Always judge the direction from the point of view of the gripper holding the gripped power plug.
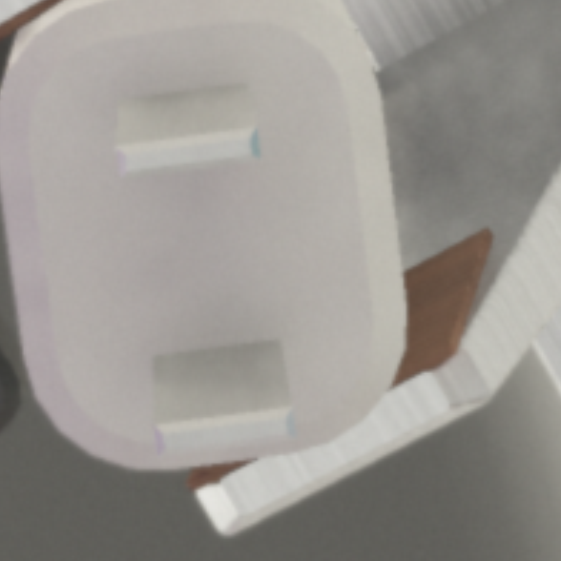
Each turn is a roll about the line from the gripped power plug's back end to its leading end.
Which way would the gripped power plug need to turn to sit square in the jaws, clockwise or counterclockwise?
Clockwise
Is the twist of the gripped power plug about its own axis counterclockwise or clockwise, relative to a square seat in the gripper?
Counterclockwise
